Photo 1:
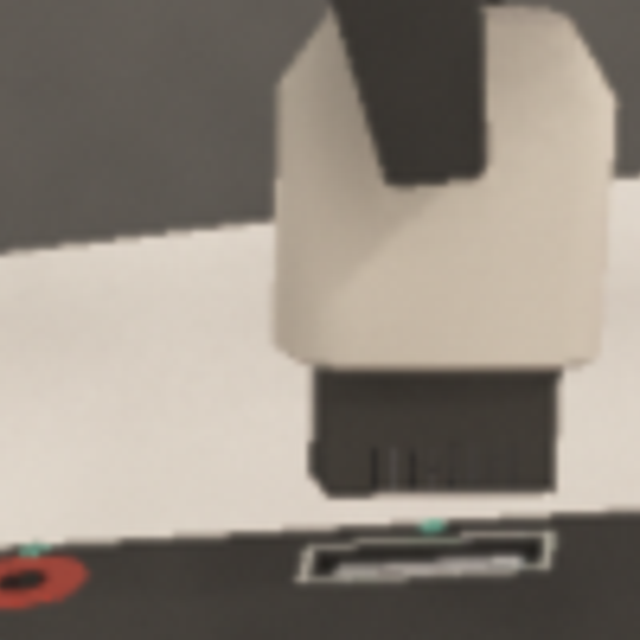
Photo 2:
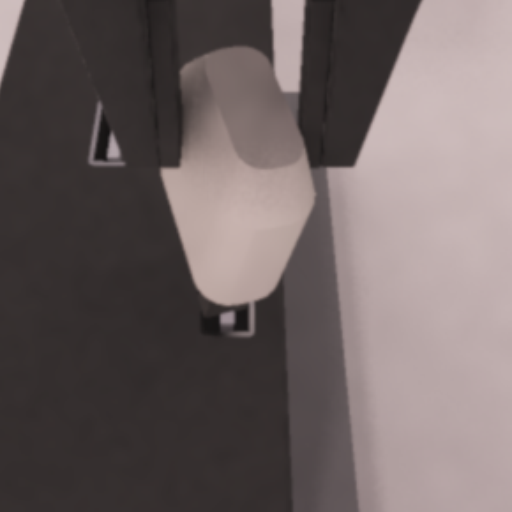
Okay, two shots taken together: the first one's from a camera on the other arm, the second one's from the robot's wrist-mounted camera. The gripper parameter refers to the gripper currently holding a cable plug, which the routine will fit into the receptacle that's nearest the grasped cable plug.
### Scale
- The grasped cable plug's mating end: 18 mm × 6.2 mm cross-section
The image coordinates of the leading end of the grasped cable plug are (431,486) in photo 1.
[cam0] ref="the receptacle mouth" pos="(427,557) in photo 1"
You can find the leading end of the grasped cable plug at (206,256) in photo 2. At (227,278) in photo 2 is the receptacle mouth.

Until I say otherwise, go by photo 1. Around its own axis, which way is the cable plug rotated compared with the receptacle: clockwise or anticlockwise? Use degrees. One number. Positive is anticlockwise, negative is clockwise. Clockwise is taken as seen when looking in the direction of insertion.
+19
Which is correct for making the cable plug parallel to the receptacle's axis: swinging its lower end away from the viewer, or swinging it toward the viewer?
Away
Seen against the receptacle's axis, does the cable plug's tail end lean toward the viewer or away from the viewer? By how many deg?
Away, 7°
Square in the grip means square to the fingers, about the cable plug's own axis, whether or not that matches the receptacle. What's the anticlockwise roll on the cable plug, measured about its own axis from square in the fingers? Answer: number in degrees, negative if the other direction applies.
+18
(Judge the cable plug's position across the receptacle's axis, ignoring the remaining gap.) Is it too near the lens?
Yes
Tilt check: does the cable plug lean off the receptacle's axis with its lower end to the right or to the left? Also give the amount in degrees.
Left, 8°
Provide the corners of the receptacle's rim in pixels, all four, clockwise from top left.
(314,548), (545,534), (541,566), (306,580)
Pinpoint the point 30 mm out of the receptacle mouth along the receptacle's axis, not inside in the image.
(387,192)
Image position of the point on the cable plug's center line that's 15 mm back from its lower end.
(440,296)
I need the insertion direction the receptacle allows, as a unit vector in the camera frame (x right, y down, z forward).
[0.04, 0.91, 0.42]
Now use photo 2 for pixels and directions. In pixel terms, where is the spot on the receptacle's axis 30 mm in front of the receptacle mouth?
(234,143)
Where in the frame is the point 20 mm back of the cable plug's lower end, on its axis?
(229,183)
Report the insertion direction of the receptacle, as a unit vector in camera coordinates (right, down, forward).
[-0.04, 0.72, 0.69]
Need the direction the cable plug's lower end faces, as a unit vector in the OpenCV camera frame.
[-0.17, 0.62, 0.77]
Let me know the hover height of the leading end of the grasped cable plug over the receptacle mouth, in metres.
0.007 m
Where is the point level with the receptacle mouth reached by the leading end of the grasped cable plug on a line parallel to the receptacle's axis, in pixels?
(206,285)
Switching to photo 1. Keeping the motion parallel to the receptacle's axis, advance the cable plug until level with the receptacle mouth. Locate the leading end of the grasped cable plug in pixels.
(441,572)
